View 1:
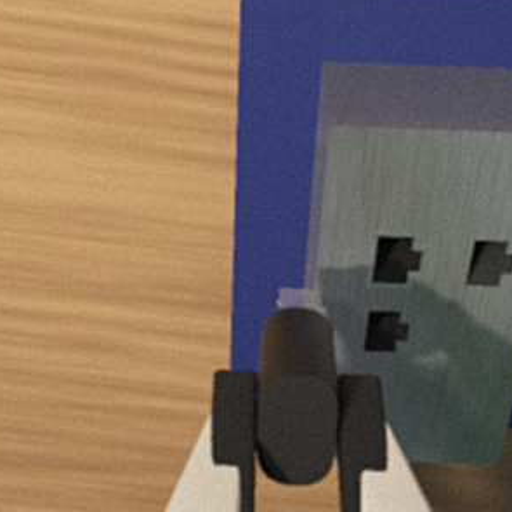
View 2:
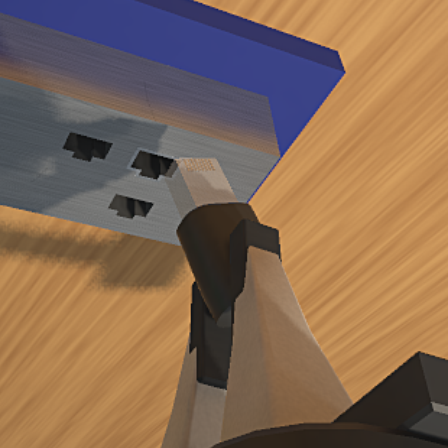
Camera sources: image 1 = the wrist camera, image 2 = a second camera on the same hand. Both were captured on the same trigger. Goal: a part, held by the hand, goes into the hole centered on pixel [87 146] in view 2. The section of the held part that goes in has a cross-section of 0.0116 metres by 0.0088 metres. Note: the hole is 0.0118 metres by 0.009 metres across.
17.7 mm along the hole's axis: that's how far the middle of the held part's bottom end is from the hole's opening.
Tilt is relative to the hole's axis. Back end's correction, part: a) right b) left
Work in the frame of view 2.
b
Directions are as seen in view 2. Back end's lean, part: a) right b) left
a
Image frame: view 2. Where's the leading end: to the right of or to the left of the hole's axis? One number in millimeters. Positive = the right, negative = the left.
26
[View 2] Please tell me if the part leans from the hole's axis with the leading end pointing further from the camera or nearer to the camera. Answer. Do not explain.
Nearer
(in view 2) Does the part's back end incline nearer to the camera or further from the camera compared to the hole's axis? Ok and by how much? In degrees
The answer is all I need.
Further, 5 degrees
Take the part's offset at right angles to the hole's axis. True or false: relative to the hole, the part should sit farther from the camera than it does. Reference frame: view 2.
True
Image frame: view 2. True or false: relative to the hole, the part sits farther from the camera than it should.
False
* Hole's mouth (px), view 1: (382, 331)
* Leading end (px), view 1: (296, 318)
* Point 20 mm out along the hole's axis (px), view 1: (393, 408)
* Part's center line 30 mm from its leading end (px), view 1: (296, 405)
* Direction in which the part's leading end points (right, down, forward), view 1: [0.04, -0.19, 0.98]
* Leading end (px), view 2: (189, 167)
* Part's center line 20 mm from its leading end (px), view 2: (222, 237)
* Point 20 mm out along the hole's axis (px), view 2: (81, 206)
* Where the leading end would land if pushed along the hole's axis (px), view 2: (186, 115)
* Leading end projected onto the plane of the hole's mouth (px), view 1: (293, 254)
